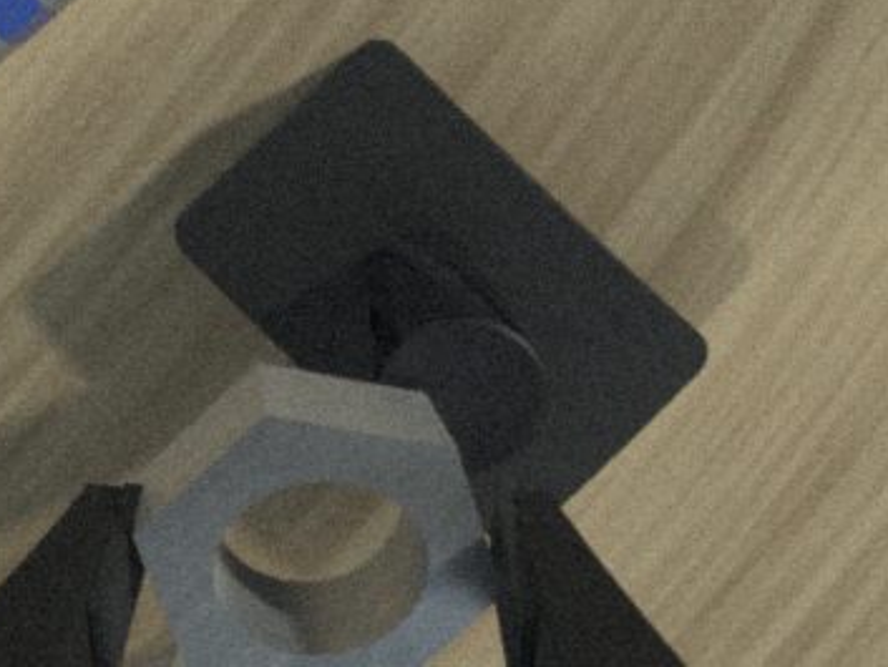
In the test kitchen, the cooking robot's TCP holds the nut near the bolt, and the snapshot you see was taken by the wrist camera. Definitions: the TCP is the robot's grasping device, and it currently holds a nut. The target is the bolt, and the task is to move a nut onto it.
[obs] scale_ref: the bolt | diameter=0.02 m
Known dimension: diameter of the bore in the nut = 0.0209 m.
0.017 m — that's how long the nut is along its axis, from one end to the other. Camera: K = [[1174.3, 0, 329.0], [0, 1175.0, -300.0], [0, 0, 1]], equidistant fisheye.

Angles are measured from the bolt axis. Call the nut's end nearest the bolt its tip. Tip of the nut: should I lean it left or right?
Right.
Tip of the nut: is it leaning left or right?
Left.
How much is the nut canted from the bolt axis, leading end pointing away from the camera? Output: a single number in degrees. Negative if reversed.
-4.2
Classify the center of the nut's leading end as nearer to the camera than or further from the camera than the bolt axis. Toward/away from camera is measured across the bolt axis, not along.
Further
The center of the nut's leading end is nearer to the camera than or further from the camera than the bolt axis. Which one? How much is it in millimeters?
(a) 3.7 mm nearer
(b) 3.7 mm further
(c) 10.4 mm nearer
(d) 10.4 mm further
d
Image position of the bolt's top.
(463, 399)
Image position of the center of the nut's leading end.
(307, 503)
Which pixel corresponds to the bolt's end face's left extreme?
(382, 407)
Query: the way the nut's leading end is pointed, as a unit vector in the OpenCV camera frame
[-0.10, 0.24, 0.96]
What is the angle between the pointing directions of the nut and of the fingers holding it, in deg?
12.8
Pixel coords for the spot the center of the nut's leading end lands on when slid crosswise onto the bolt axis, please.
(465, 406)
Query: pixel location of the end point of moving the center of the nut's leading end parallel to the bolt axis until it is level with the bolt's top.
(308, 496)
